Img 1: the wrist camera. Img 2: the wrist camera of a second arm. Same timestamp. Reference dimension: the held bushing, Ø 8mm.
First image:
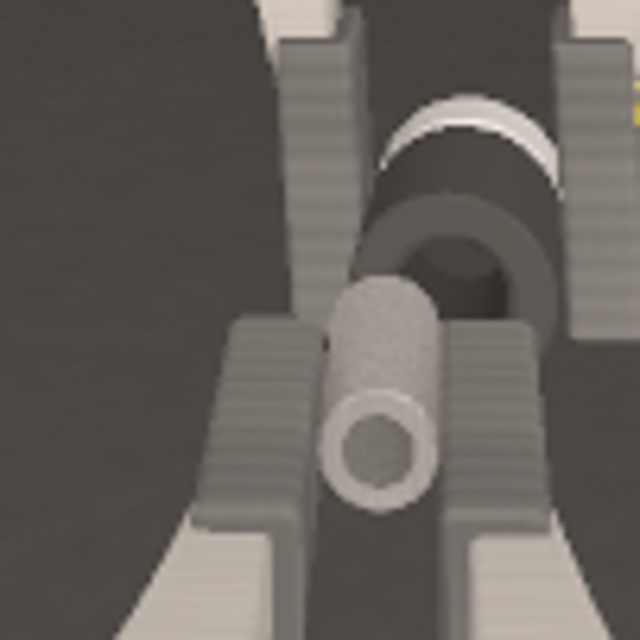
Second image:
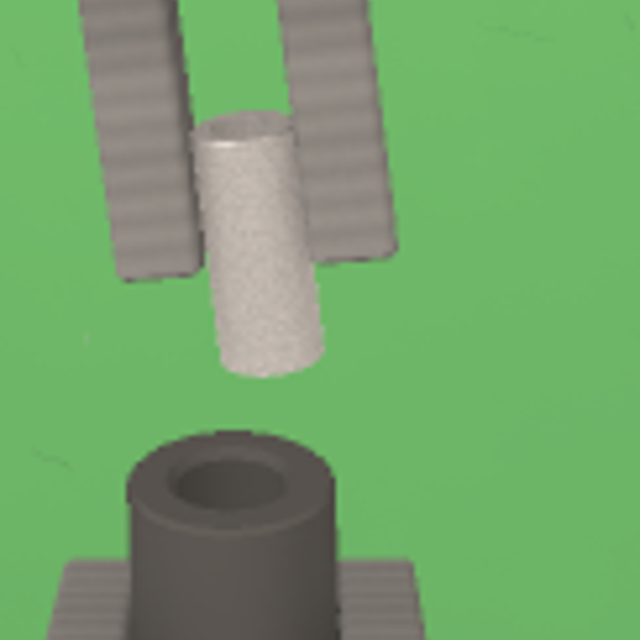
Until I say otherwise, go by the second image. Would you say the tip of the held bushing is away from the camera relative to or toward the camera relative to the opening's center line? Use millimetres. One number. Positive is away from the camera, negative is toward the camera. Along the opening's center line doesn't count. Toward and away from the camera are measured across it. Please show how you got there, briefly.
The second image: tip at (272, 353), opening at (230, 477)
The first image: tip at (385, 329), opening at (451, 299)
Let g be the gap along the axis, d the offset away from the second image's camera, and s the offset to the right in the second image
s ≈ 3.6 mm
In the second image it looks 8.8 mm out along the axis: 0.89 g + 0.46 d - 0.01 s = 8.8
In the first image it looks 3.1 mm out along the axis: 0.41 g + 0.88 d + 0.24 s = 3.1
Solving: g = 11.3 mm, d = -2.7 mm
Answer: -2.7
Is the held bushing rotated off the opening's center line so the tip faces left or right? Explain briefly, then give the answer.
Tip at (272, 353)
10 mm back along its center line: (255, 228)
If it were straight, that would be at (267, 227)
The difference has a component of 11.9 px left
At about 13.1 px/mm, that's 11.9 / 13.1 = 0.9 mm
Its back end leans asin(0.9 / 10) = 5° that way, so its tip points right
Answer: right
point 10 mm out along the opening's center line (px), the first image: (439, 357)
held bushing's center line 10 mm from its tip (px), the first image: (381, 393)
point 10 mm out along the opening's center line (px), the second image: (225, 356)
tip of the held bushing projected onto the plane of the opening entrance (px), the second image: (277, 494)
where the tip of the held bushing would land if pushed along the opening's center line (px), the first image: (402, 264)
